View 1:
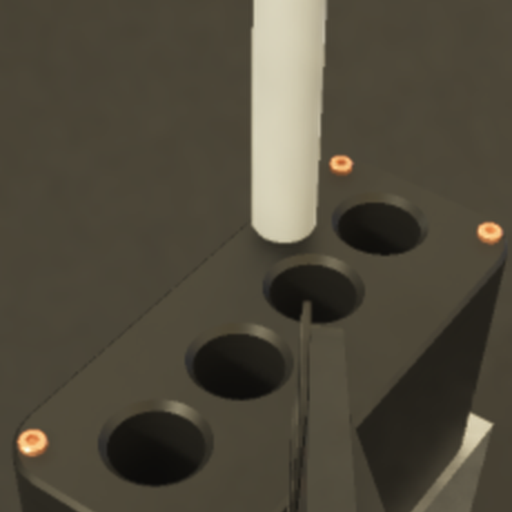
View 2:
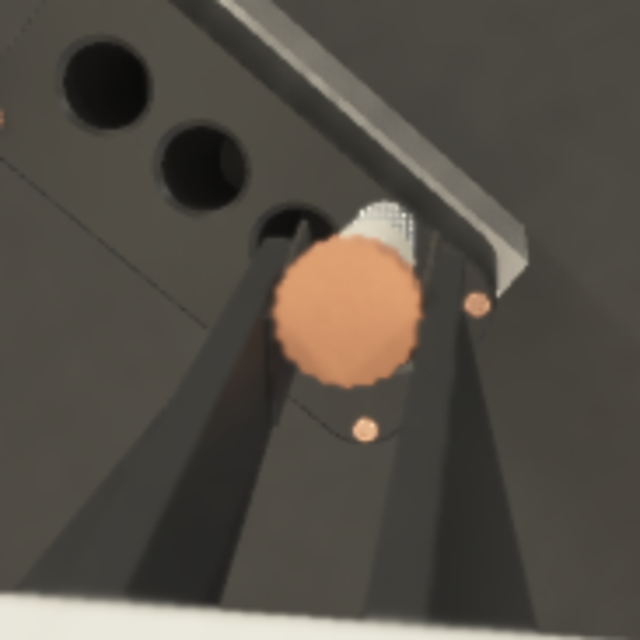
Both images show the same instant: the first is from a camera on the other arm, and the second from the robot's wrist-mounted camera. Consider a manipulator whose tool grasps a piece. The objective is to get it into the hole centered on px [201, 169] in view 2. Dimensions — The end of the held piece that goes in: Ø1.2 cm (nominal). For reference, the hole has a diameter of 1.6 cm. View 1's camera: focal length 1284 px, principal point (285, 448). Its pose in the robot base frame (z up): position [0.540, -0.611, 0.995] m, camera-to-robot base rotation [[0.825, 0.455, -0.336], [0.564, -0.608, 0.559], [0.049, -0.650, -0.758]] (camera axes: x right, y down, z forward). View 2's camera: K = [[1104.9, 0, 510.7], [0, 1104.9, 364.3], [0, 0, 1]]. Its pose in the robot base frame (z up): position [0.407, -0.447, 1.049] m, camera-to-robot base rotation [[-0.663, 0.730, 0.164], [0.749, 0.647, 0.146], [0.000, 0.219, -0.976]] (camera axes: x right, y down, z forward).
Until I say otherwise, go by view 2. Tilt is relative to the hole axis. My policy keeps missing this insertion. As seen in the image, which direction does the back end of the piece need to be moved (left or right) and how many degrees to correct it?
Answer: Left, 4 degrees

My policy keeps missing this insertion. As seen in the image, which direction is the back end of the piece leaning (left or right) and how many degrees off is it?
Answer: Right, 4 degrees
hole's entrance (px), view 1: (239, 360)
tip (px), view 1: (283, 225)
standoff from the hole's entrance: 0.0006 m
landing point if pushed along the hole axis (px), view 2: (385, 233)
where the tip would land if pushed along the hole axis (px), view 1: (283, 227)

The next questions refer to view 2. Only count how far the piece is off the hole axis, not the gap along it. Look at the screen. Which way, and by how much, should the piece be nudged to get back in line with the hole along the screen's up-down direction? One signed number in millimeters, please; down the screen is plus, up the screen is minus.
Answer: -11.9 mm
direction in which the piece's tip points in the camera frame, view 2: [-0.07, -0.20, 0.98]

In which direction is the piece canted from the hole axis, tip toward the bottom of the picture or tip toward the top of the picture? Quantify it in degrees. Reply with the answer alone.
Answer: down, 1°
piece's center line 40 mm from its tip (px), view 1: (289, 27)
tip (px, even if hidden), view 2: (385, 233)
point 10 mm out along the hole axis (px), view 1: (240, 317)
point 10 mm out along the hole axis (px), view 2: (186, 172)

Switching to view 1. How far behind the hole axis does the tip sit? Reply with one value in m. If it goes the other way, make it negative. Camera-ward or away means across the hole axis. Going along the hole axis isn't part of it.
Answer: +0.0356

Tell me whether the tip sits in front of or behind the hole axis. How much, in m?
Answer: behind, 0.0356 m
